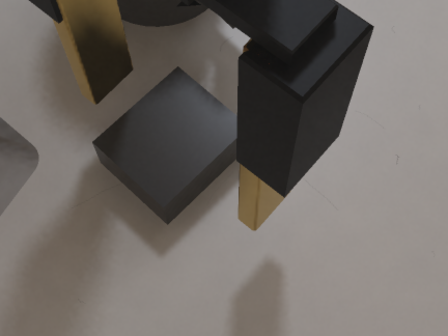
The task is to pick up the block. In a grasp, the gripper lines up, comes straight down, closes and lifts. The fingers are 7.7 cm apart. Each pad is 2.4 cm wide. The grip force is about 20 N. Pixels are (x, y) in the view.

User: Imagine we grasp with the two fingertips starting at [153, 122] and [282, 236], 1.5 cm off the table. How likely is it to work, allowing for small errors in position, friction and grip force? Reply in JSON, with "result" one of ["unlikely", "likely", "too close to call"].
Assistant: {"result": "unlikely"}
